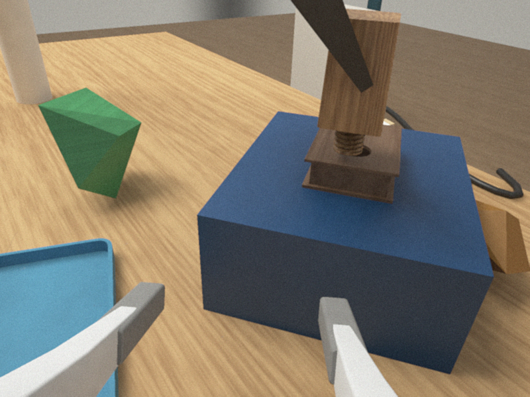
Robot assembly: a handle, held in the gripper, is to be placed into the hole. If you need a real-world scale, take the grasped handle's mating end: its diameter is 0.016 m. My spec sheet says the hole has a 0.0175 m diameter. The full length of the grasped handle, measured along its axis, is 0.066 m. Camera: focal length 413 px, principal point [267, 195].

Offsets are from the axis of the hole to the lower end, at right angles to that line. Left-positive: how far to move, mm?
-4.2 mm

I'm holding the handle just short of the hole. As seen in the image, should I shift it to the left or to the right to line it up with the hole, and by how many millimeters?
To the right, 4.2 mm

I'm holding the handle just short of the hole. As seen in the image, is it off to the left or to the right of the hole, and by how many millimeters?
To the left, 4.2 mm

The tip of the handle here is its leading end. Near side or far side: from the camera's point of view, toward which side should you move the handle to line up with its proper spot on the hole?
Far side

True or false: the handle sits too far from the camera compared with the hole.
False

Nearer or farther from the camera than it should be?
nearer
